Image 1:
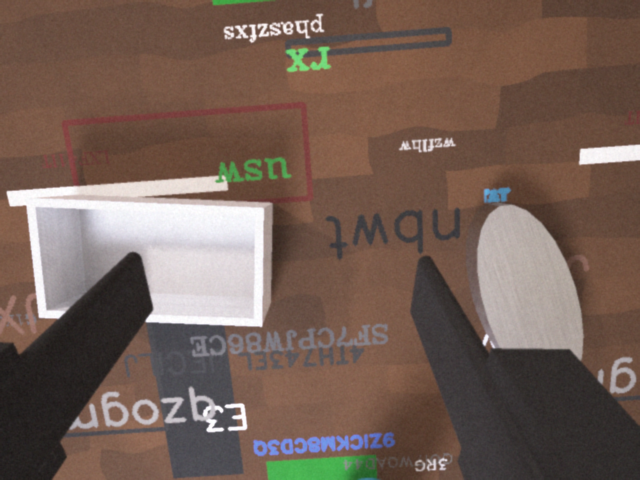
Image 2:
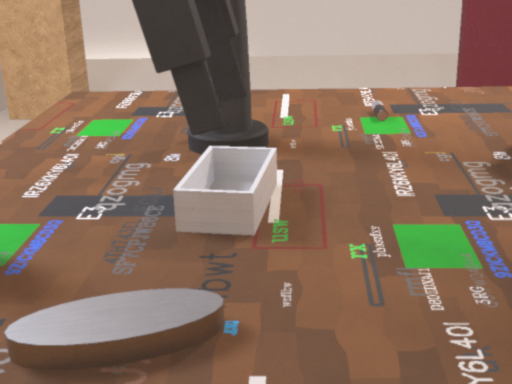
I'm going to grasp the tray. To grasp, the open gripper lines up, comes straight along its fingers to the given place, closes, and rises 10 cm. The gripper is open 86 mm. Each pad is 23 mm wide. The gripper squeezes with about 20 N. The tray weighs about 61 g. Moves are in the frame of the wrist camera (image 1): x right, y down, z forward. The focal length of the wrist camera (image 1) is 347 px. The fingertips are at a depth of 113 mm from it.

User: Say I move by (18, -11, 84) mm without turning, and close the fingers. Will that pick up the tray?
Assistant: Yes

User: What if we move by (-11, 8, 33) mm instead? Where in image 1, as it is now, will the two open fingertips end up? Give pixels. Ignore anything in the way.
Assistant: (162, 290) and (365, 292)

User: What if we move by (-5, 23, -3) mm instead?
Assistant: (127, 356) and (399, 359)

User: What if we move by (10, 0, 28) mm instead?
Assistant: (208, 273) and (420, 276)

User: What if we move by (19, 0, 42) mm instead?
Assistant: (238, 270) and (430, 273)

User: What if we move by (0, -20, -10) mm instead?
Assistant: (132, 217) and (422, 221)
